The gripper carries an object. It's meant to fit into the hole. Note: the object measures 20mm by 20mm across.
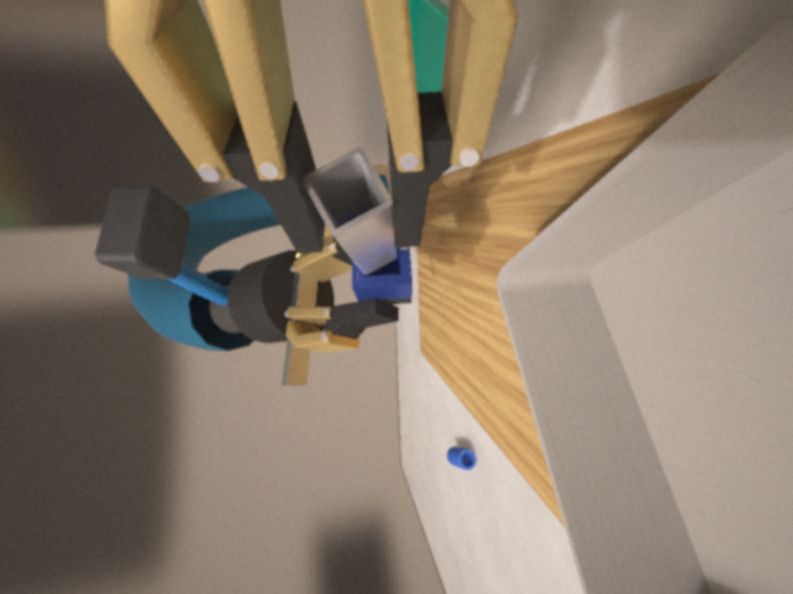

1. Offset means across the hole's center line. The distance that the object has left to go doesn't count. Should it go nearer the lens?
Yes

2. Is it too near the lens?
No

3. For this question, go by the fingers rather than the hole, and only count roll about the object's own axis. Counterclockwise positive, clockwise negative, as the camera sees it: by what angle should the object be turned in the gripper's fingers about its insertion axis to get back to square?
-26°

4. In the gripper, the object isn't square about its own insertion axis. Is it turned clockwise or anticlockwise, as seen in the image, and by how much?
anticlockwise, 26°

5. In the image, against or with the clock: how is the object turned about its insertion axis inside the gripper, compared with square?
against the clock

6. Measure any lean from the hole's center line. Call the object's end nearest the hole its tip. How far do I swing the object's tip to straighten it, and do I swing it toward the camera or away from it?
15°, toward the camera

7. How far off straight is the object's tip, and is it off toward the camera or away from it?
15°, away from the camera

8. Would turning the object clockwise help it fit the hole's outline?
Yes.

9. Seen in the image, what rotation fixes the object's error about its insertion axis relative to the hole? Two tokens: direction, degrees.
clockwise 26

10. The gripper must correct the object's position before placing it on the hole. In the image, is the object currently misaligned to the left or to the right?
To the left
